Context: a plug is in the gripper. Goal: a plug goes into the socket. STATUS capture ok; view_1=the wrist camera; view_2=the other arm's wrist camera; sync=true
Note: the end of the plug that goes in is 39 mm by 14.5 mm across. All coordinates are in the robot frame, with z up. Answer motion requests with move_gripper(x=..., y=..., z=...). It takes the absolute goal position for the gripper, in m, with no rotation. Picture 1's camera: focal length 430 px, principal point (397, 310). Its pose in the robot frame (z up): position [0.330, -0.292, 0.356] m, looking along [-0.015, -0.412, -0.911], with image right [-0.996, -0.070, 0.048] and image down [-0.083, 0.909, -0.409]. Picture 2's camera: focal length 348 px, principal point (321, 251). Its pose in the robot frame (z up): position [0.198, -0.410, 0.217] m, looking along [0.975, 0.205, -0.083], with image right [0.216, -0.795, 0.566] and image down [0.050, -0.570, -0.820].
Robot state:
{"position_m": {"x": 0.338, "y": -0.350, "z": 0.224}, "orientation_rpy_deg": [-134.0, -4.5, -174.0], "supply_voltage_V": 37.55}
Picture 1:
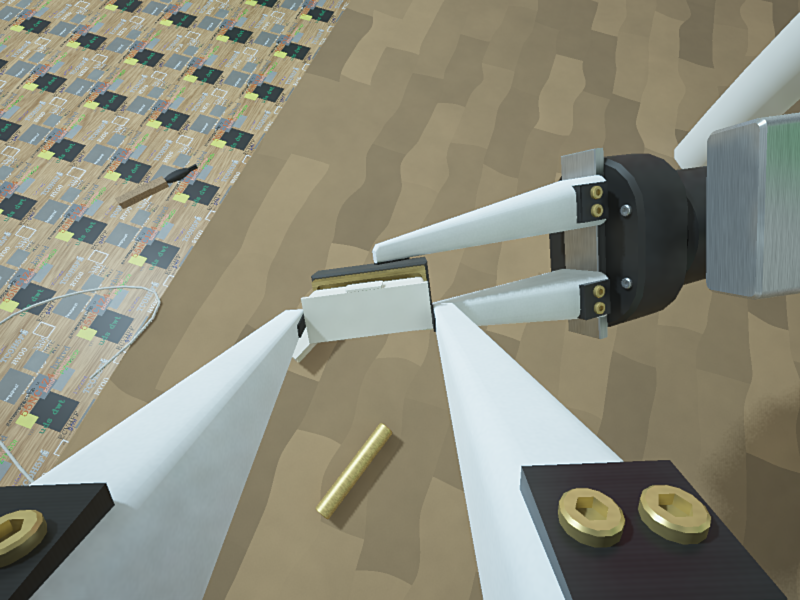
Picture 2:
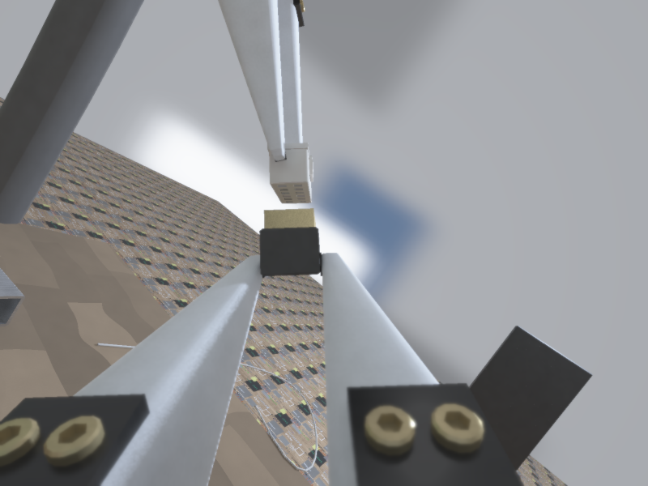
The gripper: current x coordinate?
0.338 m

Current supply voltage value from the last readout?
37.55 V
